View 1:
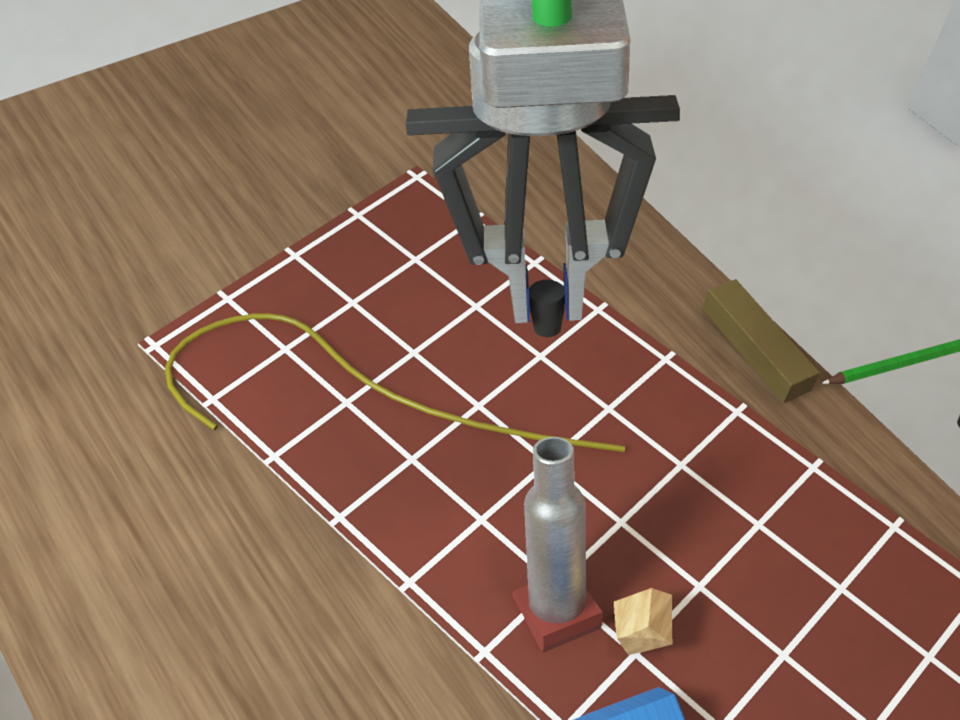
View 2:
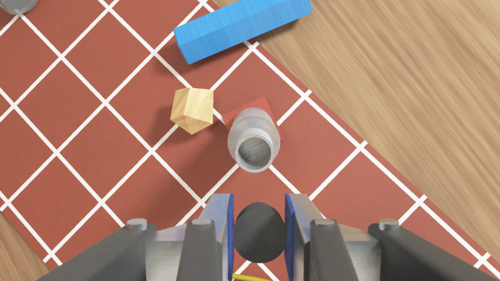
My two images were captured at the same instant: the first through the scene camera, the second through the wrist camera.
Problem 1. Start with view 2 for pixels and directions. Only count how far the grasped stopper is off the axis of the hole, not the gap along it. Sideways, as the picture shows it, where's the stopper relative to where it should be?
Too far right
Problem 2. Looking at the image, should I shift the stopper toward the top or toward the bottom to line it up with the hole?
Shift it toward the top of the image.
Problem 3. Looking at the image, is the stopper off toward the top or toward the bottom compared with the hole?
It's off toward the bottom of the image.
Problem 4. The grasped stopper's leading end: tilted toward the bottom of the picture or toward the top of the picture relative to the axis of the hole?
Down
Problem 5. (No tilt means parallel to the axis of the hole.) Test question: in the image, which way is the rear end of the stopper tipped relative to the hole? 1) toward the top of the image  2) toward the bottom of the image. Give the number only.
1
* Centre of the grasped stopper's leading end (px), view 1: (547, 328)
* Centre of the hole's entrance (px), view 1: (553, 449)
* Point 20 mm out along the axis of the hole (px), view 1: (552, 417)
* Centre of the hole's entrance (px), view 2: (254, 153)
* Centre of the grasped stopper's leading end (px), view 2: (258, 219)
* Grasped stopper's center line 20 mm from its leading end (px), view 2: (259, 233)
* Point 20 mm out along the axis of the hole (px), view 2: (255, 161)
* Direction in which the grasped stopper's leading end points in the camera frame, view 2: [0.00, -0.03, 1.00]
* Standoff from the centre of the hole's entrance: 63.7 mm
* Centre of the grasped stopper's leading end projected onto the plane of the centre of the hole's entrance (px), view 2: (255, 177)
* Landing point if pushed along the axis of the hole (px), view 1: (550, 433)
